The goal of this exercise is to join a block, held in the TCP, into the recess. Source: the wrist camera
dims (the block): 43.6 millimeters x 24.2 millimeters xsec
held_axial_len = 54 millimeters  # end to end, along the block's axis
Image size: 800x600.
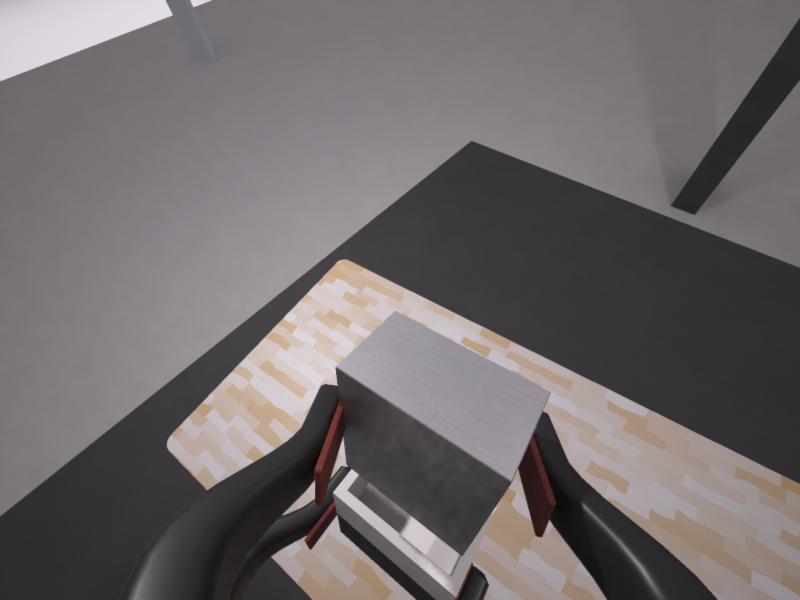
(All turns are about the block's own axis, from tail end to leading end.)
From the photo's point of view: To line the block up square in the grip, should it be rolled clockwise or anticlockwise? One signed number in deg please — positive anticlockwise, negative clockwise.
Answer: 29
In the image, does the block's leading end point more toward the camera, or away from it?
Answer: away
